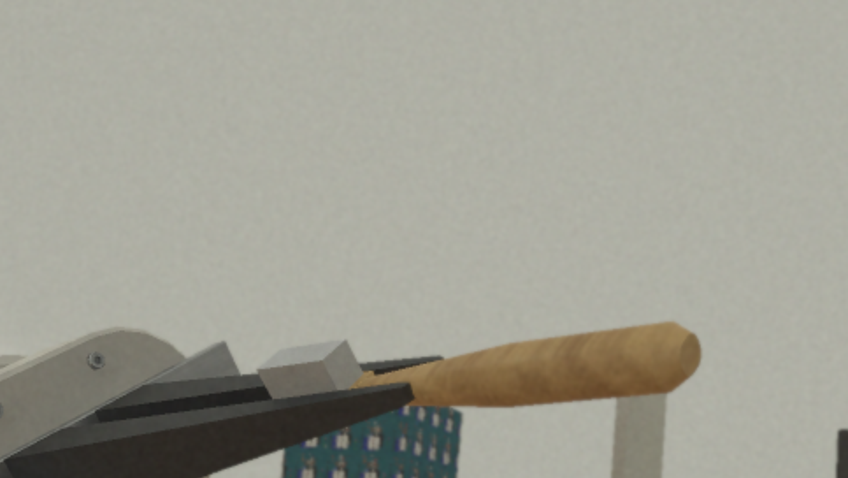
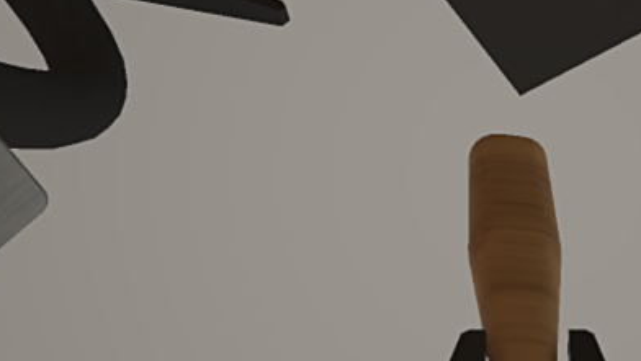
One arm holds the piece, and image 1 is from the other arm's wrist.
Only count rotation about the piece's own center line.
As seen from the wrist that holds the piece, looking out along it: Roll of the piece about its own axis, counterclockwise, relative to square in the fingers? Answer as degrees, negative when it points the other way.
-8.8
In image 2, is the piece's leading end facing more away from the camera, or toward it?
Away
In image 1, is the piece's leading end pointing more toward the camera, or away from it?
Toward
